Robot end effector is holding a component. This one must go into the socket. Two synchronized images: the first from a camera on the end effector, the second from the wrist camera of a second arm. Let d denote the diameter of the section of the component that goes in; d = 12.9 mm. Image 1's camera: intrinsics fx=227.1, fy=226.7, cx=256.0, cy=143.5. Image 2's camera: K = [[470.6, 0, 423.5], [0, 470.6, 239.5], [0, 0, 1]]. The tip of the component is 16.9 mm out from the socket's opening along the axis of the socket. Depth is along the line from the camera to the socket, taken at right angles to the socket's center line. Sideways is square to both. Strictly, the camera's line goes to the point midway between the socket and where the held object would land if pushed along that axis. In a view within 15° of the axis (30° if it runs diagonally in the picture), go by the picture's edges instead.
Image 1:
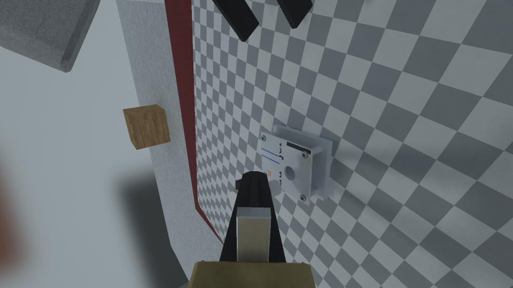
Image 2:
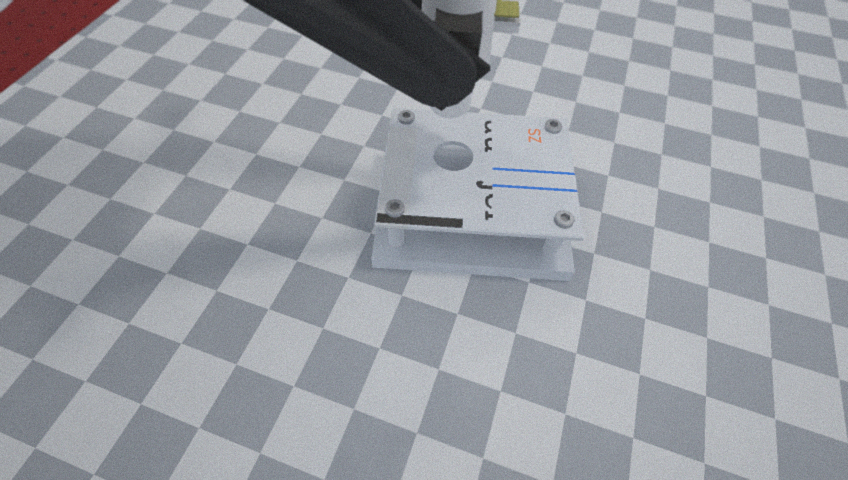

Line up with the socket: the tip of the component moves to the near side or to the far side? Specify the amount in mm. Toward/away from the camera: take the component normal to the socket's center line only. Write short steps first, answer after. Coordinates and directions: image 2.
Image 2: tip at [449, 103], socket at [453, 155]
Image 1: tip at [276, 186], socket at [289, 173]
Let g be the gap along the axis, d the offset away from image 2's camera, and s the offset to the right in image 2
s ≈ -2.7 mm
In image 2 it looks 15.3 mm out along the axis: 0.69 g + 0.72 d + 0.01 s = 15.3
In image 1 it looks 5.5 mm across the axis (down is positive): 0.76 d - 0.65 s = 5.5
Solving: g = 17.1 mm, d = 4.9 mm
=> 4.9 mm to the near side

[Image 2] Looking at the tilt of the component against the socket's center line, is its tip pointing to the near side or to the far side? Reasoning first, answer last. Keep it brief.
If it were straight, the component would be seen about 50° from end-on
It's seen about 45° from end-on
Its back end leans 50 - 45 = 5° to the near side, so its tip points to the far side
=> far side

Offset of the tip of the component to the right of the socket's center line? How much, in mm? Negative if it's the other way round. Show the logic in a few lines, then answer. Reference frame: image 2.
Tip at [449, 103], socket at [453, 155]
Gap along the axis ≈ 16.9 mm
Pushed straight in, it lands at [446, 143]
Its miss has a component of 8.3 px left
Scale that way ≈ 3.08 px/mm
Offset = 8.3 / 3.08 = 2.7 mm
=> -2.7
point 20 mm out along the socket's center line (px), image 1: [271, 181]
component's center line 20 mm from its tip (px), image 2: [455, 46]
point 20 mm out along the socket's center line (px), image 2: [458, 107]
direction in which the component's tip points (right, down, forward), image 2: [-0.02, 0.48, 0.88]
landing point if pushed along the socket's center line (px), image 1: [291, 179]
